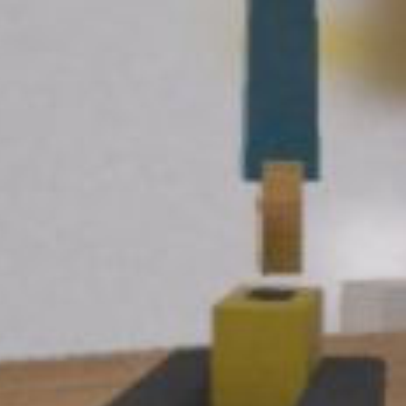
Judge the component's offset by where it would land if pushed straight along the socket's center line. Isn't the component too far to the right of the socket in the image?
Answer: Yes
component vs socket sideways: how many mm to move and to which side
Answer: 1.1 mm, left
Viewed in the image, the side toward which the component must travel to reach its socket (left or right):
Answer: Left
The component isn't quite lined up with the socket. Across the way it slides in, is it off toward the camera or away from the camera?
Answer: away
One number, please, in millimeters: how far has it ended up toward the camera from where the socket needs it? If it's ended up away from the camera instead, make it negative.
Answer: -5.0 mm
